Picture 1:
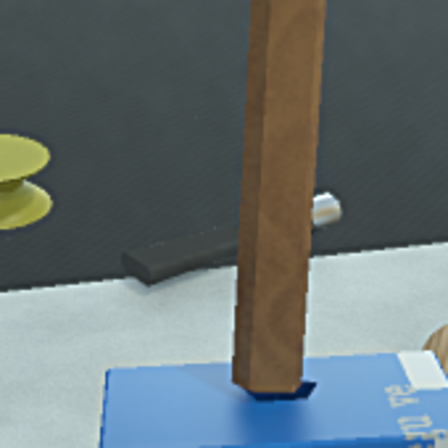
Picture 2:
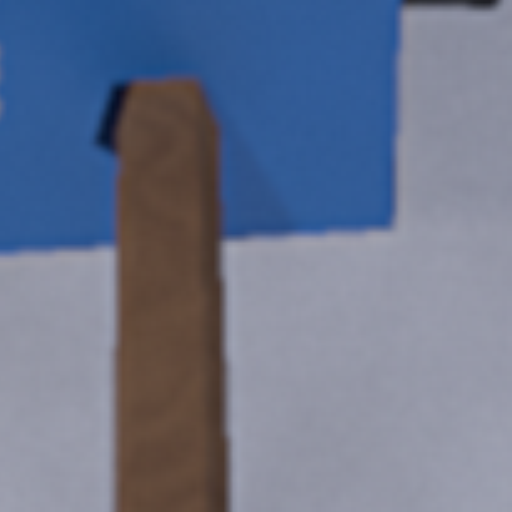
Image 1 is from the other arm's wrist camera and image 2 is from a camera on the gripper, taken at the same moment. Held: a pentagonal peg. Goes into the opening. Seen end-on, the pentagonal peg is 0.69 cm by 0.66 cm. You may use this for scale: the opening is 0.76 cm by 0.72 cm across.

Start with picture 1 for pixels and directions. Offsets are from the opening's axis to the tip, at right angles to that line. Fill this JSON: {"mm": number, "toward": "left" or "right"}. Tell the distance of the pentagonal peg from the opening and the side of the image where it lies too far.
{"mm": 1.2, "toward": "left"}
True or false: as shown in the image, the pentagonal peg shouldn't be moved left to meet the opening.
True
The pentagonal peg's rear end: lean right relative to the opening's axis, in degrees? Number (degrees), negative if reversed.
5
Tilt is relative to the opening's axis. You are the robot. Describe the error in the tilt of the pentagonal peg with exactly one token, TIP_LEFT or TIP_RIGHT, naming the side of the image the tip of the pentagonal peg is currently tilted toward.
TIP_LEFT
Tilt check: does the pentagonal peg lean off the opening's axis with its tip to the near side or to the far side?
Near side
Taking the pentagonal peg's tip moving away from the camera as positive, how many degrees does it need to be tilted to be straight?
9°
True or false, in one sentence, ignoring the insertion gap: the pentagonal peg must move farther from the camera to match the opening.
True, it must move farther from the camera.
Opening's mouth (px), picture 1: (280, 389)
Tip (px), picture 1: (267, 386)
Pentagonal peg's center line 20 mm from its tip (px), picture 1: (280, 175)
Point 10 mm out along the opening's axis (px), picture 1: (276, 289)
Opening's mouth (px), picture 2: (148, 123)
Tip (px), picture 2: (167, 114)
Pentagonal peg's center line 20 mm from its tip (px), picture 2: (169, 298)
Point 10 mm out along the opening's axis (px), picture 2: (163, 192)
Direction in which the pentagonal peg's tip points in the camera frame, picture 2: [0.00, -0.65, 0.76]
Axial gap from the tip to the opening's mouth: 0.7 mm
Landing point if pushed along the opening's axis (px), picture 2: (166, 110)
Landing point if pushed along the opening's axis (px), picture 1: (268, 393)
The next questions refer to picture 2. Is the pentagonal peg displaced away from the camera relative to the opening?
No
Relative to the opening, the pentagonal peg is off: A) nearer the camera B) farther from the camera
A
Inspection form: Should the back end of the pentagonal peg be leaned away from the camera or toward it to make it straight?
The back end should be leaned 7° toward the camera.
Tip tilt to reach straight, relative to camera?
7° away from the camera.
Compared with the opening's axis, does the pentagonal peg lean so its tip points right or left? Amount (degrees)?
7° right
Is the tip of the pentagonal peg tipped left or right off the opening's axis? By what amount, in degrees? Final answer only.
7° right
